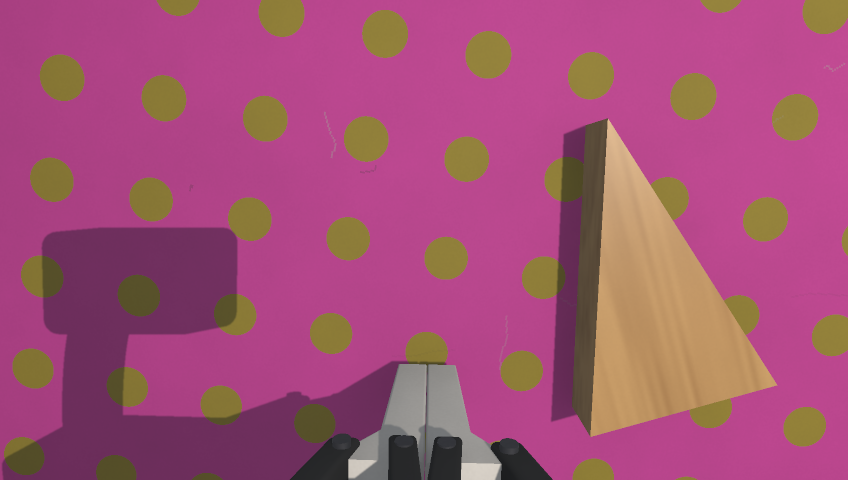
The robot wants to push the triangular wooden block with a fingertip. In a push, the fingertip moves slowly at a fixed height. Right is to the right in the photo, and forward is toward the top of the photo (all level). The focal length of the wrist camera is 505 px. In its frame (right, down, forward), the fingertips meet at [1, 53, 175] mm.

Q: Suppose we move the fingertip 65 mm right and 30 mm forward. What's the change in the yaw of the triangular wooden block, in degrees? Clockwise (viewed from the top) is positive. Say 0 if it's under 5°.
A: 0
